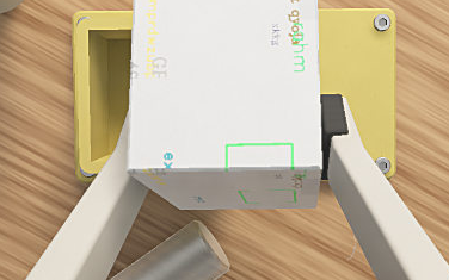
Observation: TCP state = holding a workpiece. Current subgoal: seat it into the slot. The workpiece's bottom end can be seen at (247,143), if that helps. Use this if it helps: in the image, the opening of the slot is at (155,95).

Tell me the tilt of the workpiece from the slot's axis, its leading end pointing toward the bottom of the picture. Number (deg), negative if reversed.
16

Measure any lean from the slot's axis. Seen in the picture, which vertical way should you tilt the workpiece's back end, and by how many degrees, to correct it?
Down, 16°

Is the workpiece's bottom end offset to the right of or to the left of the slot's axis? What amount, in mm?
right, 28.0 mm

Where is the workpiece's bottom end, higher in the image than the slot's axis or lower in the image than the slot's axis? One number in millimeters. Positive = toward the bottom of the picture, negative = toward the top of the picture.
14.1

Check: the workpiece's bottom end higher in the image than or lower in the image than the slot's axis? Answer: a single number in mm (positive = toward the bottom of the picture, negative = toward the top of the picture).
14.1

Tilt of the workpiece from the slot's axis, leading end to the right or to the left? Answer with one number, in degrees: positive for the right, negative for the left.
5

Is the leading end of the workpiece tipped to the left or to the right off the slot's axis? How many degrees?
right, 5°

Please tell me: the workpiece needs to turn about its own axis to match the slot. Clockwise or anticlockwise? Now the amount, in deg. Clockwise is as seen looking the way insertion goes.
0°

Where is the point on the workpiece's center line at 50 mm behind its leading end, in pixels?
(230,96)

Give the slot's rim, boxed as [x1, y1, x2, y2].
[88, 28, 222, 162]

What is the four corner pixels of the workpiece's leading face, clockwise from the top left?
(185,83), (311,79), (314,206), (182,207)

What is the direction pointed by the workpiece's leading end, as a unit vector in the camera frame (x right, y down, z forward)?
[0.08, 0.23, 0.97]

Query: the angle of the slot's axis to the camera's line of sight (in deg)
7°

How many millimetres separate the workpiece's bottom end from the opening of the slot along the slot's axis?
Unclear from nearly end-on: about 0 to 12 mm. A side view would help.

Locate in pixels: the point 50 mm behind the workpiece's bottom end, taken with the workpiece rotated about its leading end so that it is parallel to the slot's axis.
(250,156)

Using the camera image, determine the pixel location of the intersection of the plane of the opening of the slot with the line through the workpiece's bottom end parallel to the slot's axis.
(247,141)
